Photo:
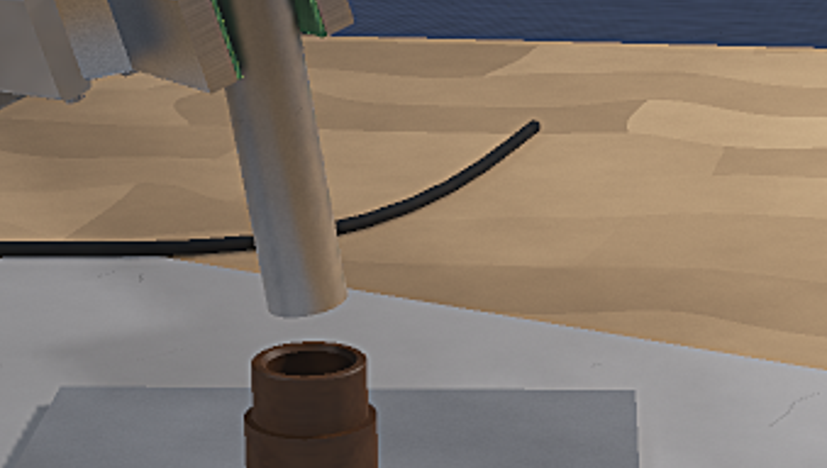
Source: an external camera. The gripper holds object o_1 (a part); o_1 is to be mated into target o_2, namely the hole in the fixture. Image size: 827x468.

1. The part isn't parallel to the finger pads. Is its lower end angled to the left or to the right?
Left

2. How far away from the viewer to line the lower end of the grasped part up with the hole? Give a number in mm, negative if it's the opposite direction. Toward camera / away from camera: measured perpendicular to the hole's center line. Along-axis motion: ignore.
0.0

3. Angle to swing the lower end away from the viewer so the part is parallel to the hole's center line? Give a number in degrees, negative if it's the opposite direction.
-2.9

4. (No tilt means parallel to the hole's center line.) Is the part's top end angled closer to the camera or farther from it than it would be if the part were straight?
It's angled closer to the camera.

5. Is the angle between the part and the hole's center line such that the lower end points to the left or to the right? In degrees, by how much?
Right, 8.5°

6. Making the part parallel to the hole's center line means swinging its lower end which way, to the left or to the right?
Left

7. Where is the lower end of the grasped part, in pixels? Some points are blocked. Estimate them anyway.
[307, 301]

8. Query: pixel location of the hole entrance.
[308, 359]

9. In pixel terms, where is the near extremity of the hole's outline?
[309, 374]

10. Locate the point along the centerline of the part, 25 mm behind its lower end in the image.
[287, 194]

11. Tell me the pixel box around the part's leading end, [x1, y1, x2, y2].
[267, 285, 347, 317]

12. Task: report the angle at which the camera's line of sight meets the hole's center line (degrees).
70.7°

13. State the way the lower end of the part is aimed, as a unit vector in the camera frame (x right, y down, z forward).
[0.20, 0.88, 0.43]

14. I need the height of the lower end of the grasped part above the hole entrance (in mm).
13.5 mm

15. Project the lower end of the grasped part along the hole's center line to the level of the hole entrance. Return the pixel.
[309, 359]

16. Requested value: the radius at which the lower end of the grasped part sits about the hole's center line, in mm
0.1 mm
